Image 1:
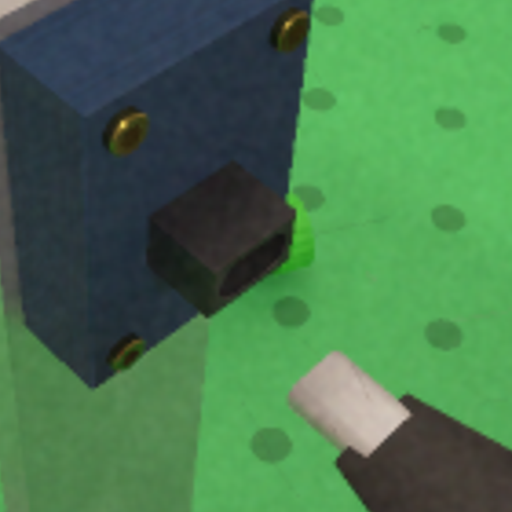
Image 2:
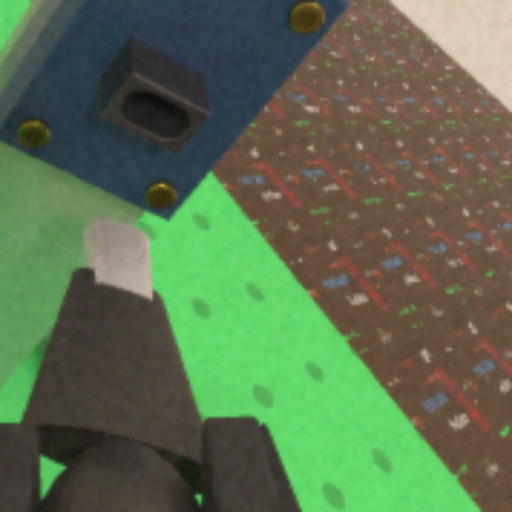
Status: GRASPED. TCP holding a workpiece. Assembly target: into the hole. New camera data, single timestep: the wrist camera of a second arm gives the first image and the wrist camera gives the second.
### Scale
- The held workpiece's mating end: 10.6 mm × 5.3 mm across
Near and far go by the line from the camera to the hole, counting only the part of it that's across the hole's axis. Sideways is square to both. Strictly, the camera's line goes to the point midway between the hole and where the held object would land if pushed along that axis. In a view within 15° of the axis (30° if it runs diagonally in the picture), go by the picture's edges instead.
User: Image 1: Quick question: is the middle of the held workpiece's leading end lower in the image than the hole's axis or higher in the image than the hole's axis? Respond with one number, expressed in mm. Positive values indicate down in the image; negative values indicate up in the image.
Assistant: 6.0
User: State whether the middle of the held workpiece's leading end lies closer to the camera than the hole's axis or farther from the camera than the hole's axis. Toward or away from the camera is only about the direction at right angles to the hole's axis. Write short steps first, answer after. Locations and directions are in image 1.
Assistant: Image 1: tip at (312, 377), hole at (254, 266)
Image 2: tip at (117, 234), hole at (155, 116)
Let g be the gap along the axis, d the offset away from image 1's camera, and s the offset downward in image 1
s ≈ 6.0 mm
In image 1 it looks 15.8 mm out along the axis: 0.92 g + 0.4 d - 0.01 s = 15.8
In image 2 it looks 18.0 mm out along the axis: 0.56 g + 0.82 d - 0.1 s = 18.0
Solving: g = 10.5 mm, d = 15.5 mm
Answer: farther
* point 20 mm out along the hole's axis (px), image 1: (369, 363)
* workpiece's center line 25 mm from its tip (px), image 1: (449, 496)
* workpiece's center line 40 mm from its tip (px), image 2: (122, 470)
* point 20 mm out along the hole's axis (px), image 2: (163, 196)
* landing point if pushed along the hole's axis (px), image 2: (116, 192)
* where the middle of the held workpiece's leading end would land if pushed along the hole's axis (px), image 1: (258, 330)
